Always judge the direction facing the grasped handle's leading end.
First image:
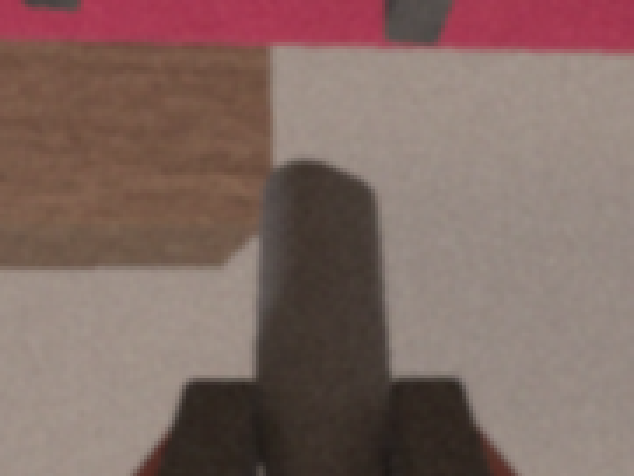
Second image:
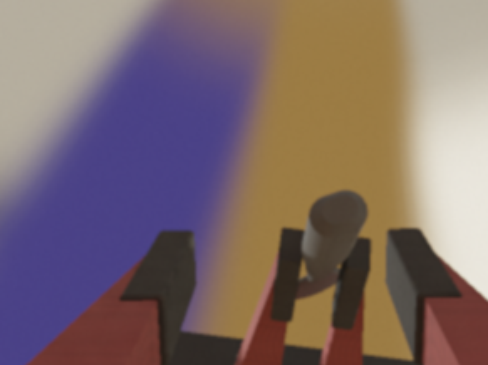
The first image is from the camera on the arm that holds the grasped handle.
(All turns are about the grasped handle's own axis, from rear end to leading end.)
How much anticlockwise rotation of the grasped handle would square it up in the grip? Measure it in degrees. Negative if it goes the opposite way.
-27
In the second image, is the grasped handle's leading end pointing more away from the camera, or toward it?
Toward
